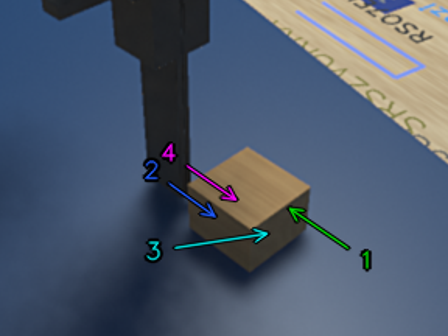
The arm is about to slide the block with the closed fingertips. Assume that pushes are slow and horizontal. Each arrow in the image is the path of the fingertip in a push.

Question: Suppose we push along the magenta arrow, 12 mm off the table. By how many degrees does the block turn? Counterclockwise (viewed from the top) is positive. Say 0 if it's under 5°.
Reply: 0
